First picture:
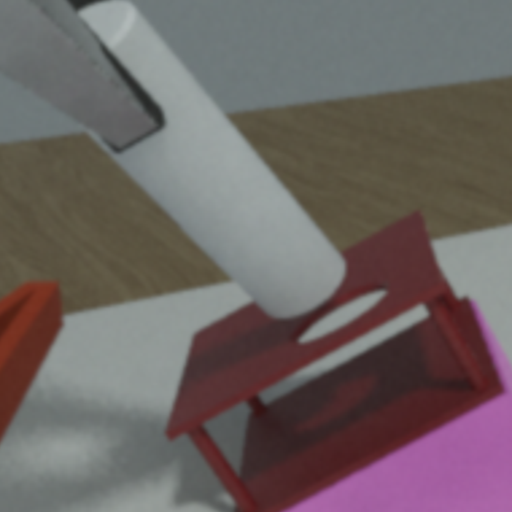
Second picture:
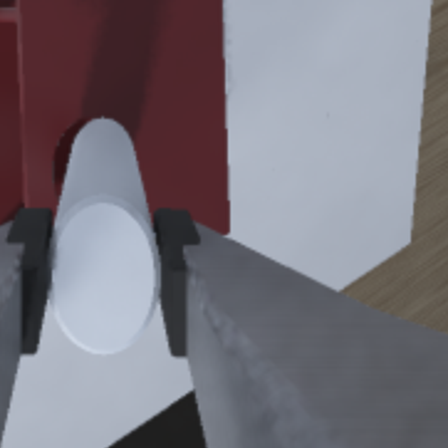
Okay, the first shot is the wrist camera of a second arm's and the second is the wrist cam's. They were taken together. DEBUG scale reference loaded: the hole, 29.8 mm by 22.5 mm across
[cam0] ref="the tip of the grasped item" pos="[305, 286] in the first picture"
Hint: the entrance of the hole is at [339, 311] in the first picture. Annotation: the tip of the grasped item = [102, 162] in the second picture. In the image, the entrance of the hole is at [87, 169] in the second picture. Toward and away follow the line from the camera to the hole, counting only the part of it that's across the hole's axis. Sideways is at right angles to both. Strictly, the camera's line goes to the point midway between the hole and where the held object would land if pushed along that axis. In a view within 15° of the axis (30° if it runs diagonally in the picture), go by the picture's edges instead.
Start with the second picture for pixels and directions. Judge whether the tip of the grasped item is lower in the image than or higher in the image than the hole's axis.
higher
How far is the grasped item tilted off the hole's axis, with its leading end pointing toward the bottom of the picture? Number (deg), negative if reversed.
-10
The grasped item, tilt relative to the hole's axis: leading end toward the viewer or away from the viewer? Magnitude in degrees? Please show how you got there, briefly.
Leading end at [102, 162]
50 mm back along its center line: [103, 203]
If it were straight, that would be at [214, 198]
The difference has a component of 85.4 px toward the viewer
At about 3.45 px/mm, that's 85.4 / 3.45 = 24.8 mm
Its back end leans asin(24.8 / 50) = 30° that way, so its leading end points away from the viewer
Answer: 30 degrees away
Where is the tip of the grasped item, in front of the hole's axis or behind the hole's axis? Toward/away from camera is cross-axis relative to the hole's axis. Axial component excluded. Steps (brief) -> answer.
The second picture: leading end at [102, 162], hole at [87, 169]
The first picture: leading end at [305, 286], hole at [339, 311]
Let g be the gap along the axis, d the offset away from the second picture's camera, and s the offset downward in the second picture
s ≈ -3.3 mm
In the second picture it looks 3.7 mm out along the axis: 0.54 g + 0.84 d + 0.01 s = 3.7
In the first picture it looks 10.7 mm out along the axis: 0.96 g + 0.25 d - 0.16 s = 10.7
Solving: g = 11.3 mm, d = -2.8 mm
Answer: in front
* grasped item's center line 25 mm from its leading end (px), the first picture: [259, 236]
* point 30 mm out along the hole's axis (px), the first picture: [283, 220]
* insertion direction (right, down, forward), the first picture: [0.47, 0.82, 0.32]
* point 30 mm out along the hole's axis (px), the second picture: [143, 188]
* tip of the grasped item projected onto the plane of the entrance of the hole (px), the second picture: [83, 155]
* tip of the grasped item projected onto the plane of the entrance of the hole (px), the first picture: [326, 320]
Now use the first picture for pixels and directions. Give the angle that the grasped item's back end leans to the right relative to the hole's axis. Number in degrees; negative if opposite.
-7
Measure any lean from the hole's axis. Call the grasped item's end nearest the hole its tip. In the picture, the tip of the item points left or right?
right
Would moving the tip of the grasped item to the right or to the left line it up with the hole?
right
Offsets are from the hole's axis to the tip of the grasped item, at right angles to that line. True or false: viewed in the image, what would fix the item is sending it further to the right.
True
